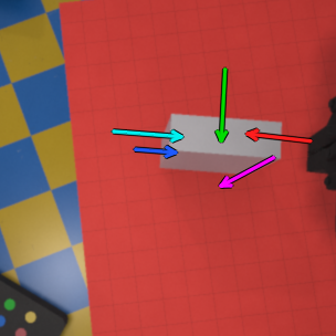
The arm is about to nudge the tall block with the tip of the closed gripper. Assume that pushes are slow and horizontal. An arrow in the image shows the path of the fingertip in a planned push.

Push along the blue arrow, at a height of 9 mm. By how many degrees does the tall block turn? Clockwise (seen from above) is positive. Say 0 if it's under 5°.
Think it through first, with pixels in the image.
The push goes from [135, 149] to [175, 152].
In the image, it goes mostly right.
The center of mass is at [213, 147]. Projected to the push's height, it's at [206, 154].
The push's line passes through the center of mass.
Pushing right, through the center of mass, slides it with almost no turn.
Answer: 0
